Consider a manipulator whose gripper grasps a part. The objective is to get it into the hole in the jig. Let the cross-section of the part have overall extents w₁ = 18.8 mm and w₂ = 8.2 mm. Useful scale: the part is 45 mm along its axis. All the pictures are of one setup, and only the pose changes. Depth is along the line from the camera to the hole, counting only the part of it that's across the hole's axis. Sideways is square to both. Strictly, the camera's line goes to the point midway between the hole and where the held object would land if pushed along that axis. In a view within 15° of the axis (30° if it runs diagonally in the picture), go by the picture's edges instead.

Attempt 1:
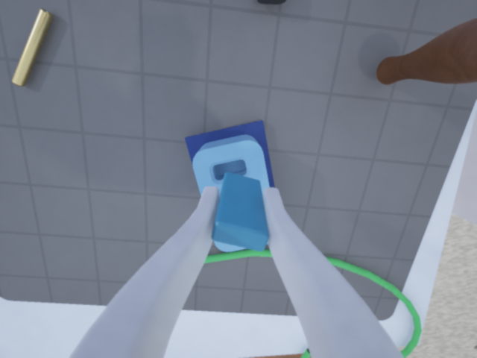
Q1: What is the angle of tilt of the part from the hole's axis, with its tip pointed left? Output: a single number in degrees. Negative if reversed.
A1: -3
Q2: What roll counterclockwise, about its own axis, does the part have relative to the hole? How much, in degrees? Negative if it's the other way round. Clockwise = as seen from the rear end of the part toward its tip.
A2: -27
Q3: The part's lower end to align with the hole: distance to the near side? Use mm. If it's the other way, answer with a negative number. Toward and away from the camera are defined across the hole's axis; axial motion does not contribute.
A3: -1.4
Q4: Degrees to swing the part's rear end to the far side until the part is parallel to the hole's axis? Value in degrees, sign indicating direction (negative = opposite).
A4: -6
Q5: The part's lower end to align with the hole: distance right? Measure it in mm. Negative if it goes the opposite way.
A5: -6.3

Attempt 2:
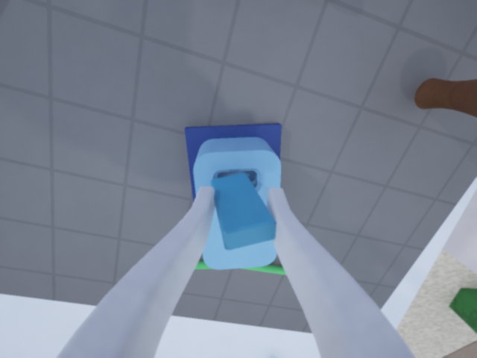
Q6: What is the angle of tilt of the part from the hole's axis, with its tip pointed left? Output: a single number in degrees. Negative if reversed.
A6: 8
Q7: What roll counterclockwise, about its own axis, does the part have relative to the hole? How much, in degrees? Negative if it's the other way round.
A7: 6
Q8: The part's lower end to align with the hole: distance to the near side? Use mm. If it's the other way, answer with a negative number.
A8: -1.0
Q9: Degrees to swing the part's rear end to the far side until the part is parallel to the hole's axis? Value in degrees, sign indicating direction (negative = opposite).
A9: -1
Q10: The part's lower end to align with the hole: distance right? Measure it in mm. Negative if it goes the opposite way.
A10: 4.3

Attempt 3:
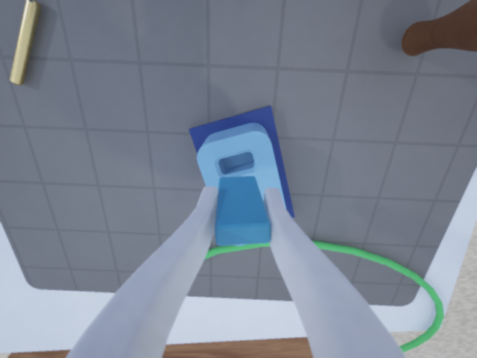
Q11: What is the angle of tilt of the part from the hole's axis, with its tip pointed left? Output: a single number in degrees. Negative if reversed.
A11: 4
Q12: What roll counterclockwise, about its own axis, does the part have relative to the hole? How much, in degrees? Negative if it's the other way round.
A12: -14
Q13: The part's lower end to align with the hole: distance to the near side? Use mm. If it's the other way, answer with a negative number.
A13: 2.8
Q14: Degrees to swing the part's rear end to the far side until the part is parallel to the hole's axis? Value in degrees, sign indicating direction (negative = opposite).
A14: 2
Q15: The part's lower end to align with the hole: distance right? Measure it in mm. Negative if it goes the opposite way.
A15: -1.3

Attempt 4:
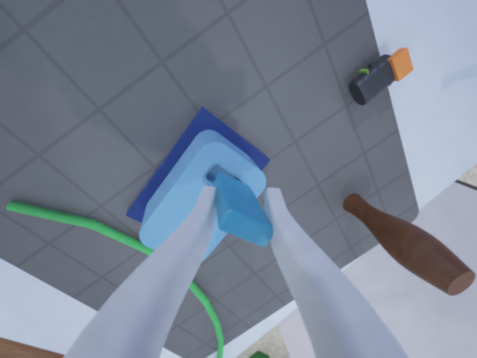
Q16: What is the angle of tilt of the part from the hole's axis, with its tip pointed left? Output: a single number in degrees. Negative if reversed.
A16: -2
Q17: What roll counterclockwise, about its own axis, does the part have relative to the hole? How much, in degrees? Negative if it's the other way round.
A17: 10
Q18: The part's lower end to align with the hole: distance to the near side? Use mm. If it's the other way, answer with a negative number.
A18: -1.5
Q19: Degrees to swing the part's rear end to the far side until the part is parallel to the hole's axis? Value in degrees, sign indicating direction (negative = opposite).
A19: 8
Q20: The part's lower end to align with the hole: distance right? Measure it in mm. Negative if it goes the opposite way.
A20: -2.3

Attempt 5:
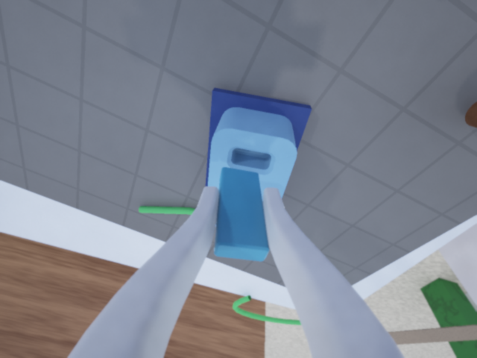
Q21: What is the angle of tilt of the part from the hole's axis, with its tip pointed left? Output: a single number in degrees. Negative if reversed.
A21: 7
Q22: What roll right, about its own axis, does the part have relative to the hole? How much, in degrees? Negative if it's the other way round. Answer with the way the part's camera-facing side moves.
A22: 5
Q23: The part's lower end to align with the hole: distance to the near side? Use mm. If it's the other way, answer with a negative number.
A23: 1.9
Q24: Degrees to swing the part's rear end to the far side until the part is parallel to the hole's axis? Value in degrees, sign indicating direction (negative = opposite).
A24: 0
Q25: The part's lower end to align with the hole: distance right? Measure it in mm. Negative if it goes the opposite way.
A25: 4.8

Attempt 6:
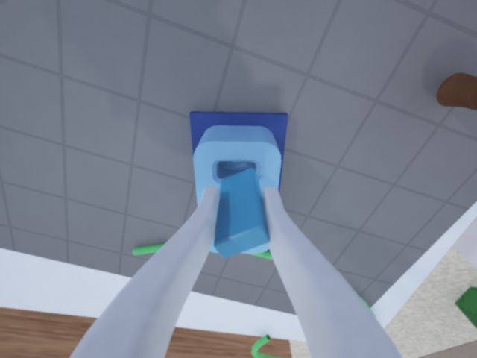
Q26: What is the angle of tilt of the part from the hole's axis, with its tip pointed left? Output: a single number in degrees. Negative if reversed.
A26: 2
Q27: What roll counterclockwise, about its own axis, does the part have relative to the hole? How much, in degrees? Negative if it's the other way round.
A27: 26
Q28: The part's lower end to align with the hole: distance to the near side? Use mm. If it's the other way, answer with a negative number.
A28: 1.9
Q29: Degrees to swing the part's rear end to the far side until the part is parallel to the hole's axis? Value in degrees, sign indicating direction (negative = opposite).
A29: 0
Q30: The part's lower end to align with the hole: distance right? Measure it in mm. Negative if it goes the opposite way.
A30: -1.7

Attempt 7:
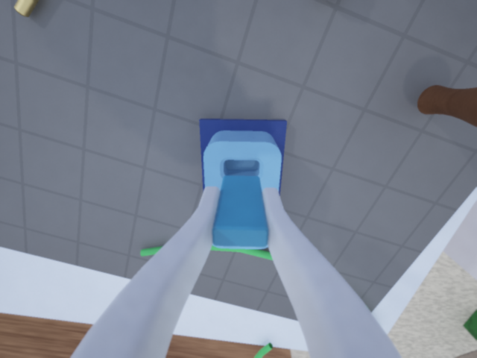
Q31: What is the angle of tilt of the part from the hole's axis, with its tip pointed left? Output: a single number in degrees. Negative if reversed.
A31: 0
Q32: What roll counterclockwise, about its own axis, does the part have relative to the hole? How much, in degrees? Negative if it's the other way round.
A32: 0
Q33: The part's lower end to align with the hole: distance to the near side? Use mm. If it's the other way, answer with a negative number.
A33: 0.0
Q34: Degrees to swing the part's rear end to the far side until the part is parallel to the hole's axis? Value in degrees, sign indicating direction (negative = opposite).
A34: 0
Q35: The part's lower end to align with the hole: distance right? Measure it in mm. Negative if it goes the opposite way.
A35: 0.0

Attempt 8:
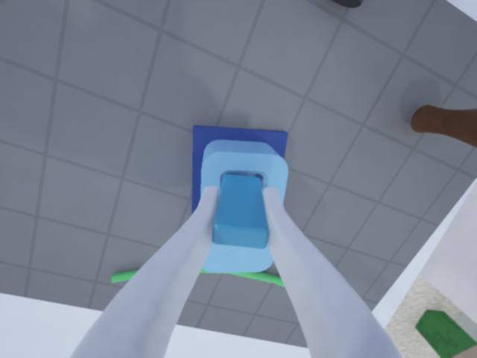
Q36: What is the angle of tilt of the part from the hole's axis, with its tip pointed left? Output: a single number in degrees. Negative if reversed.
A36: -7
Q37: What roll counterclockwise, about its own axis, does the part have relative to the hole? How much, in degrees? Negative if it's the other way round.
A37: -2
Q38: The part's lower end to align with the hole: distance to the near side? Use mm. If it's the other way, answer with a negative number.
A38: -1.9
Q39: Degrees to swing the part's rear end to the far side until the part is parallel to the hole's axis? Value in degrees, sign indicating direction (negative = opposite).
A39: 0
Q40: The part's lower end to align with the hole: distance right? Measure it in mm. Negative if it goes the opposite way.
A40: 1.0
